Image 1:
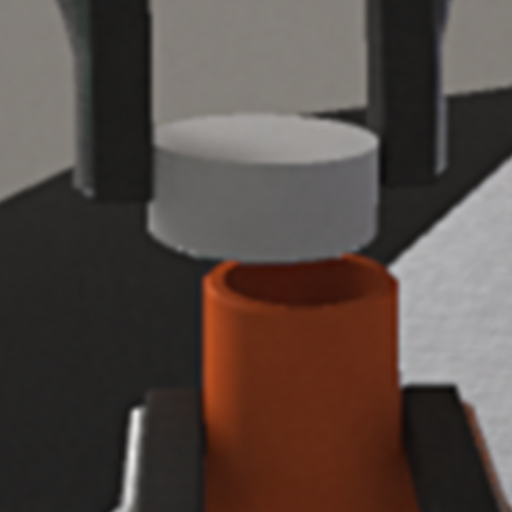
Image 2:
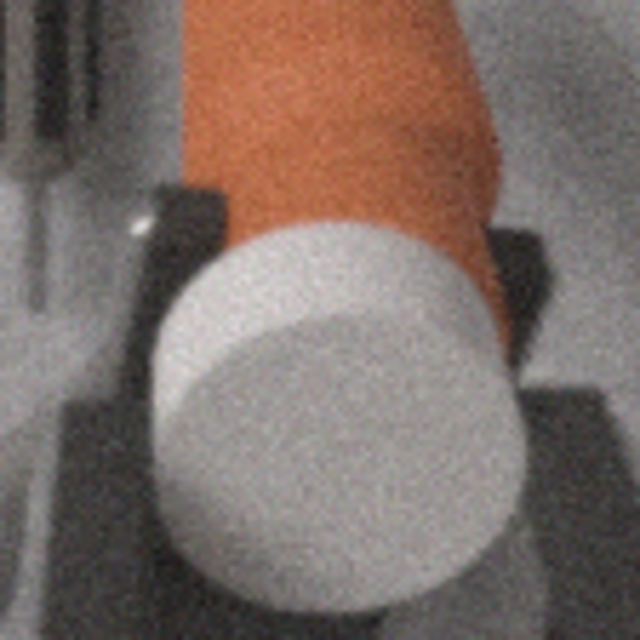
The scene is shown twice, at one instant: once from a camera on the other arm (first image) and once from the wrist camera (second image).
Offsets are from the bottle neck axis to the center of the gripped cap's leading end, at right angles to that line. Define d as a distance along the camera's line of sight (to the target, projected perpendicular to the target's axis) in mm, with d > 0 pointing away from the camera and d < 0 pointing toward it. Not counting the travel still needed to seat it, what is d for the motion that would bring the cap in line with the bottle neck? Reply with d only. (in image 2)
3.7

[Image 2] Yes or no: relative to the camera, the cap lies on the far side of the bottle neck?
No

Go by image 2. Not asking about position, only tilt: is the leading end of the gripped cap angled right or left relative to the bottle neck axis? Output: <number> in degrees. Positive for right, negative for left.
-1.0

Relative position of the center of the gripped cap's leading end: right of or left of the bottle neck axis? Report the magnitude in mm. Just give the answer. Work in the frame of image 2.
left, 4.1 mm

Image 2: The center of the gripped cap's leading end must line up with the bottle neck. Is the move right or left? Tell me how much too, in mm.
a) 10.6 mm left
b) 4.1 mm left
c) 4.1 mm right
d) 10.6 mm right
c
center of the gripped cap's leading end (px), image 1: [262, 226]
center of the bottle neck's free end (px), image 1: [301, 277]
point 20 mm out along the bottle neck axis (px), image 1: [300, 124]
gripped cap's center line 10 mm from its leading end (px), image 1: [263, 151]
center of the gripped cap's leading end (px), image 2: [326, 366]
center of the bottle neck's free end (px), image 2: [370, 347]
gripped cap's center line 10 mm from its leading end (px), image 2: [339, 451]
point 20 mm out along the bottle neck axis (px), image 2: [397, 514]
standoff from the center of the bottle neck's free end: 6.2 mm
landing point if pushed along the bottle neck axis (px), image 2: [320, 320]
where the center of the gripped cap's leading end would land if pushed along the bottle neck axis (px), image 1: [262, 272]

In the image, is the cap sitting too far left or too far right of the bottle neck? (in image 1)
Left

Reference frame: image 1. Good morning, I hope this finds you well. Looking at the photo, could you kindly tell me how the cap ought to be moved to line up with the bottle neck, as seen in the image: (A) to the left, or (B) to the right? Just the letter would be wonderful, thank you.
B

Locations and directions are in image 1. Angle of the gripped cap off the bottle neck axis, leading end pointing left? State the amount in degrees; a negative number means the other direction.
1.3
